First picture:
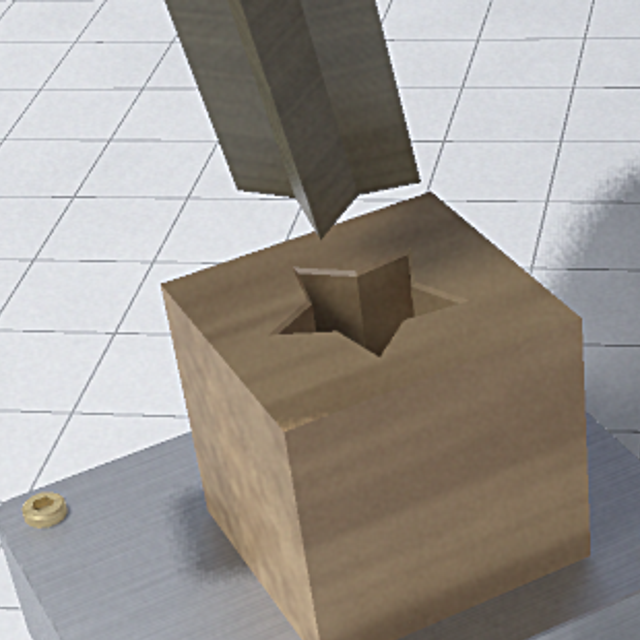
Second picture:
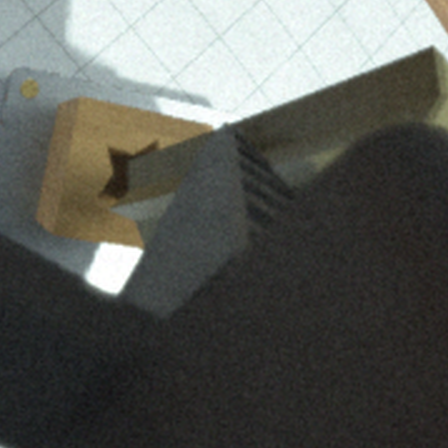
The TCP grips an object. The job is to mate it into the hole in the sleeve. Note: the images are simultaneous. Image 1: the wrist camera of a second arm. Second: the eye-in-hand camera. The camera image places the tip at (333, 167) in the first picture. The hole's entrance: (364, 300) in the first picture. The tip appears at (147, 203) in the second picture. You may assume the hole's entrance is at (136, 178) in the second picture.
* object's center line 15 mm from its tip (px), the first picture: (298, 56)
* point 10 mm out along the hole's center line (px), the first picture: (353, 213)
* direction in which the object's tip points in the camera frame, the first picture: [0.16, 0.51, 0.84]
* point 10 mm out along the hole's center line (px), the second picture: (149, 181)
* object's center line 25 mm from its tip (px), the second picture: (224, 183)
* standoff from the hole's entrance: 12.8 mm
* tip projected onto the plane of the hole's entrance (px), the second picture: (131, 198)
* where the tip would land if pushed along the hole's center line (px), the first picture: (348, 280)
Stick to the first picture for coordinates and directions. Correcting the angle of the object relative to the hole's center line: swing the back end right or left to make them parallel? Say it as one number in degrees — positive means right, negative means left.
7
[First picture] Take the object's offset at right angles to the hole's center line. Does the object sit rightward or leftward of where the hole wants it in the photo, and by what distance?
Leftward, 1.3 mm
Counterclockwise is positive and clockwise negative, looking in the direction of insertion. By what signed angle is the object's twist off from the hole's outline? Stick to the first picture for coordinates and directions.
-18°
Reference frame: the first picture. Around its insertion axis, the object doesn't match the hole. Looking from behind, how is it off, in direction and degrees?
Clockwise by 18°
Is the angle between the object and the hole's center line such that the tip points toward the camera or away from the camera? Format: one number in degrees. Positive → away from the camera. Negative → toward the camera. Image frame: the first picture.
19
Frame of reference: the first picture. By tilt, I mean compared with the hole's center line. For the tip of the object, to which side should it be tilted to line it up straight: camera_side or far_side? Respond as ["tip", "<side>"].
["tip", "camera_side"]
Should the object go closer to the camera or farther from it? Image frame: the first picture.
Closer
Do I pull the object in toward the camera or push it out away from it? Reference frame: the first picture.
Pull it in toward the camera, 4.2 mm.
